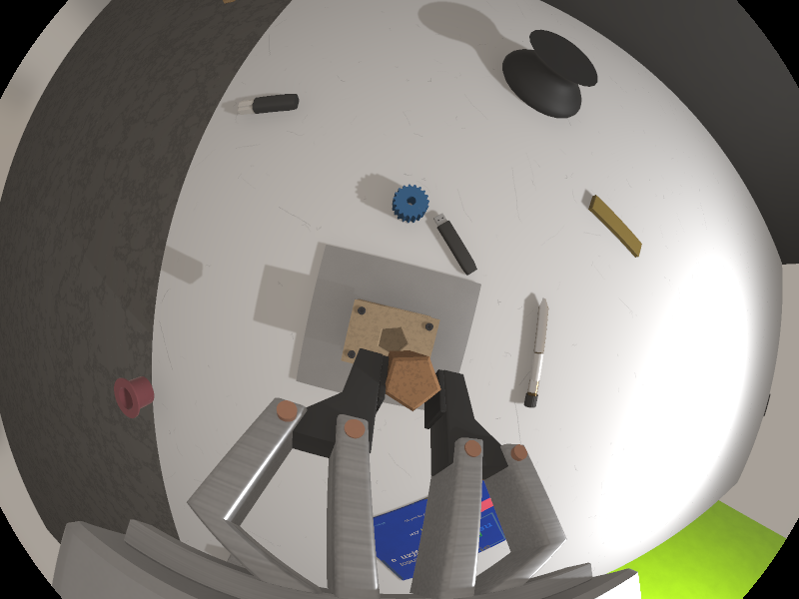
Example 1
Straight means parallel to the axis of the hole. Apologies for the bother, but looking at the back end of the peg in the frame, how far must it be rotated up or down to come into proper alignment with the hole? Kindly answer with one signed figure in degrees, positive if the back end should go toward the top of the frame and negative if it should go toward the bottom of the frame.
-9.5°
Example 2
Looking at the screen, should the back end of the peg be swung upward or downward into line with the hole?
downward
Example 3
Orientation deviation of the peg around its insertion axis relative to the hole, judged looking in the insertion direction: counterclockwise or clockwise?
clockwise
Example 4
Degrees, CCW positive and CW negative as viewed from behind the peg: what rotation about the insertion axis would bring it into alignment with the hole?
3.3°
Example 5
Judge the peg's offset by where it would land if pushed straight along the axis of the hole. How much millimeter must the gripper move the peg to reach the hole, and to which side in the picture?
1.6 mm to the left
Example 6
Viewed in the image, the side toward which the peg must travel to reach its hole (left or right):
Left
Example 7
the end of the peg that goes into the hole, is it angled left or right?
right
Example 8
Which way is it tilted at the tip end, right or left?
right
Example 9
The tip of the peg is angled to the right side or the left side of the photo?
It is angled to the right side.
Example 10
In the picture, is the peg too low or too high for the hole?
It's too low in the picture.
